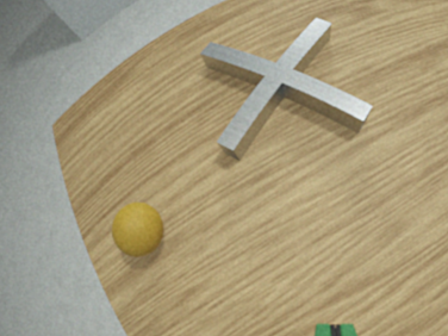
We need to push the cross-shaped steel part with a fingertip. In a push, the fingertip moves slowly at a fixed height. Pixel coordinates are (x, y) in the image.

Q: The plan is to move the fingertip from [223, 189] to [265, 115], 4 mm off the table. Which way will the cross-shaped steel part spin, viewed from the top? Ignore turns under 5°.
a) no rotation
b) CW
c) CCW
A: a
